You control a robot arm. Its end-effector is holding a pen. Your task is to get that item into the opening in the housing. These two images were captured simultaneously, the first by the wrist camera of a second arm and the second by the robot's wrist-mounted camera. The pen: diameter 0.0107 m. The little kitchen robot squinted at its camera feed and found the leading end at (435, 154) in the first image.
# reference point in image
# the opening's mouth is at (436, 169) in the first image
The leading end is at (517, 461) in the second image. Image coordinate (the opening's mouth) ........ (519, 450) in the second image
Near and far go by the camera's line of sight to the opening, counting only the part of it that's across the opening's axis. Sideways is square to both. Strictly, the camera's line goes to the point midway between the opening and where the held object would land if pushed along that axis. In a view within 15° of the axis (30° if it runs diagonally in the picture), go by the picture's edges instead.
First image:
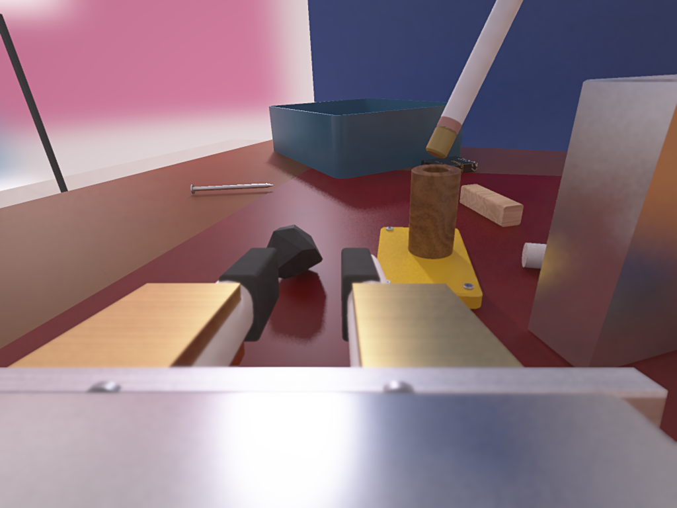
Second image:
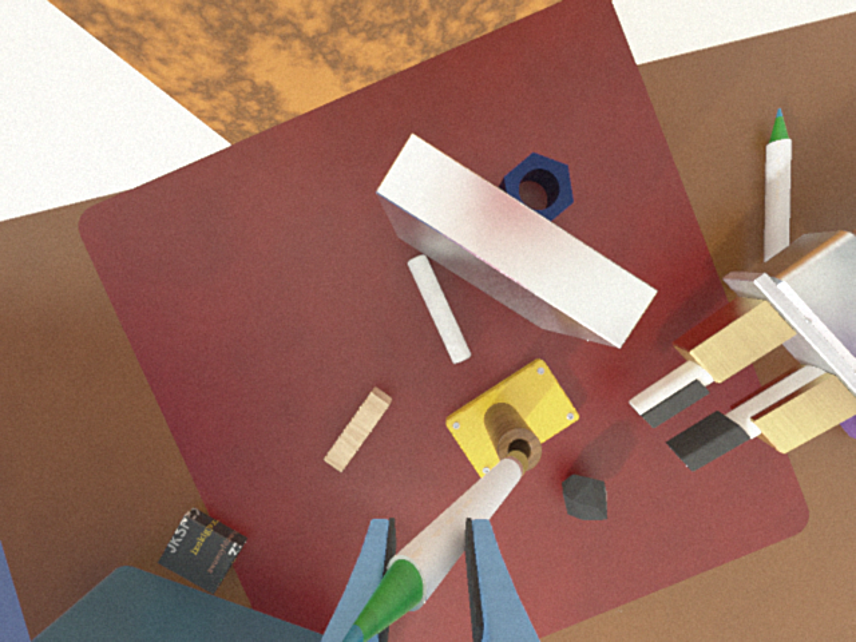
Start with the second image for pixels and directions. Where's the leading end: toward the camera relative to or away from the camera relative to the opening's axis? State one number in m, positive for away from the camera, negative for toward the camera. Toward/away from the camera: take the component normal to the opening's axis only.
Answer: 0.0009
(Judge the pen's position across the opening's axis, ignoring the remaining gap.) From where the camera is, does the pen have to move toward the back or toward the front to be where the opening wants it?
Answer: front
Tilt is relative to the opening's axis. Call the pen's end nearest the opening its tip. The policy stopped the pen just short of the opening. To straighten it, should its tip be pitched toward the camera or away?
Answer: Its tip should be pitched toward the camera.
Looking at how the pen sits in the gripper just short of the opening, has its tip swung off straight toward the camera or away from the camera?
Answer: Its tip has swung 24° away from the camera.
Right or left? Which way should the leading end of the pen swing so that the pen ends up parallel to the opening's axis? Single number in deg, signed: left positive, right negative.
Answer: 19
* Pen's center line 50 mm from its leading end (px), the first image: (484, 52)
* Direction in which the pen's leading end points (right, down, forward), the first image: [-0.41, 0.90, 0.17]
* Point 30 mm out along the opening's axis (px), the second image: (539, 483)
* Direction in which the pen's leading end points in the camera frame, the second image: [0.48, 0.14, 0.87]
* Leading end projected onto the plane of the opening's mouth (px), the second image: (514, 455)
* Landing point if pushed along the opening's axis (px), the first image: (434, 167)
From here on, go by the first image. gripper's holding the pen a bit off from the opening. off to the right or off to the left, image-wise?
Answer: to the left
